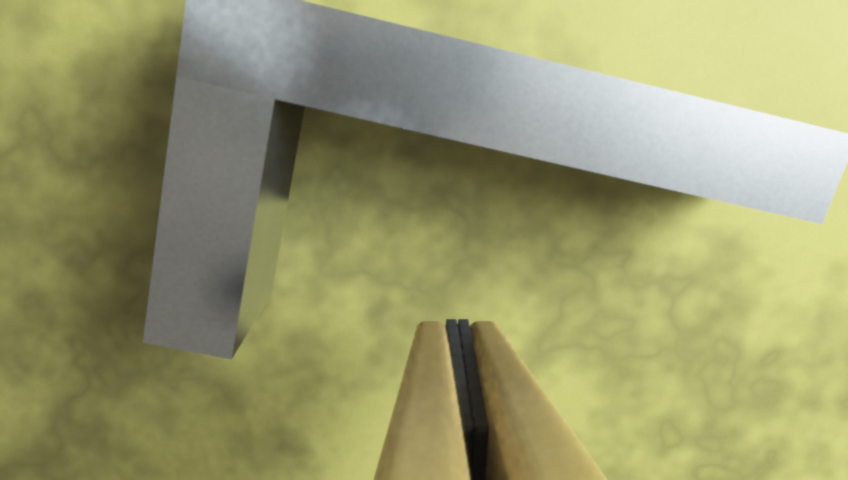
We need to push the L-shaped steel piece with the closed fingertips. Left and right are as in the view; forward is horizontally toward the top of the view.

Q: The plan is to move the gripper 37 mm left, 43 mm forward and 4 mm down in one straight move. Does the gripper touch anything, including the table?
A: Yes

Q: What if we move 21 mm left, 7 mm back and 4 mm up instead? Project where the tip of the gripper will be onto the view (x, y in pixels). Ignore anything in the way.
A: (342, 400)

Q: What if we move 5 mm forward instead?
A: (455, 326)

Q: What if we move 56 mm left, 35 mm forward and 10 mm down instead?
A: (144, 157)

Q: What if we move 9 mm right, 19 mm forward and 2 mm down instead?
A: (507, 248)
